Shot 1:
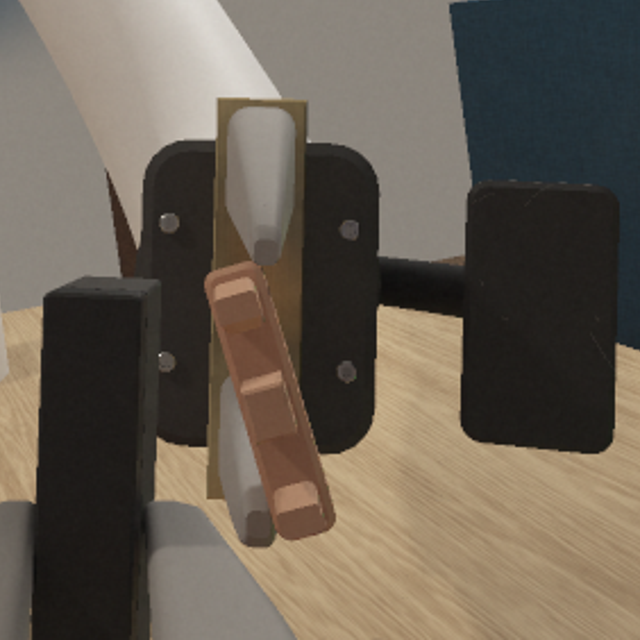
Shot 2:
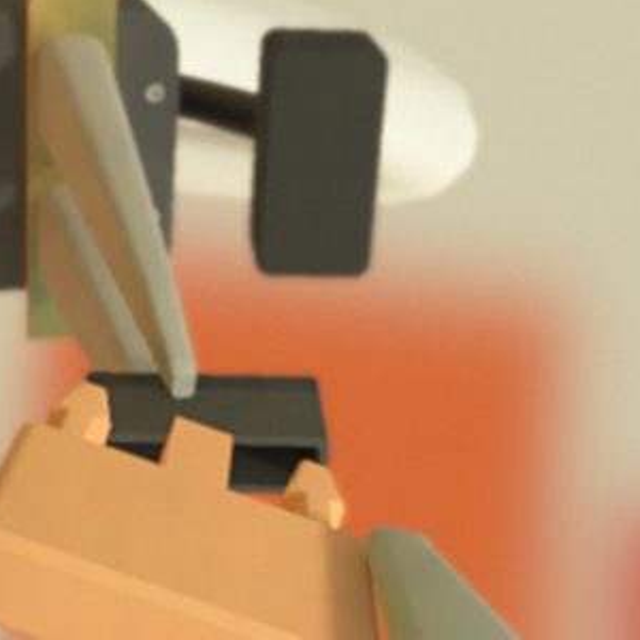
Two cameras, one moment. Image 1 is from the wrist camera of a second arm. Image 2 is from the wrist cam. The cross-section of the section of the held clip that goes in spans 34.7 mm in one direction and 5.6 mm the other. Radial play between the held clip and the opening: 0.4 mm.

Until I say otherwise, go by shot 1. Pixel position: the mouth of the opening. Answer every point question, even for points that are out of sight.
[114, 456]

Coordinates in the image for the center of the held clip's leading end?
[268, 413]

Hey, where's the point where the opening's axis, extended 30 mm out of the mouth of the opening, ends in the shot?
[140, 410]

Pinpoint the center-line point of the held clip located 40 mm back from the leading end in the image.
[269, 383]

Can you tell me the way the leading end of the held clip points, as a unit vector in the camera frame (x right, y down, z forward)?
[-0.14, -0.12, -0.98]

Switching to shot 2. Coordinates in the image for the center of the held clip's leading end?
[196, 445]

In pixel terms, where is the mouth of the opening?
[197, 463]

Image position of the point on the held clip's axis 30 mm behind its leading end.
[173, 580]

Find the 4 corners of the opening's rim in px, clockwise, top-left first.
[75, 440], [320, 445], [319, 487], [75, 481]

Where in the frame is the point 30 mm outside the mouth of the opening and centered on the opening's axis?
[190, 575]

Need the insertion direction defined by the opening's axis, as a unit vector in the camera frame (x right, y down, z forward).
[0.03, -0.17, 0.98]

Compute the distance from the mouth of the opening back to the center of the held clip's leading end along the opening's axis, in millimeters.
29.8 mm

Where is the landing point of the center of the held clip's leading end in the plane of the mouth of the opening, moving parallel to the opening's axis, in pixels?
[202, 355]

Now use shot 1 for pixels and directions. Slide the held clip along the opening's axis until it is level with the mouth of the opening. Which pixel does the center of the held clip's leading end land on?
[271, 461]

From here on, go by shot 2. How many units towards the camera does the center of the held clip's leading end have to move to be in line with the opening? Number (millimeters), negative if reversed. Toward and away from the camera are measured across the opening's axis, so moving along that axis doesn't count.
-16.6

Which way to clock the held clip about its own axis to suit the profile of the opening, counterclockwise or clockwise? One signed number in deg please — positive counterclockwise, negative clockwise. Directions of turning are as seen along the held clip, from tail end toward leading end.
18

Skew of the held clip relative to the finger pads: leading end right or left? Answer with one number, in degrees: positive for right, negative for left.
4

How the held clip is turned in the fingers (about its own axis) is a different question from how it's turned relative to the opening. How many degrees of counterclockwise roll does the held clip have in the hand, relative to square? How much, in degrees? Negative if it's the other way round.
-18

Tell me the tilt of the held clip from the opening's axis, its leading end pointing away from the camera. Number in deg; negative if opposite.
1

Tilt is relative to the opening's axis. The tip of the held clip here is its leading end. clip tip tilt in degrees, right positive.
3

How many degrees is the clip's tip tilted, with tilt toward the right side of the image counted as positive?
3°
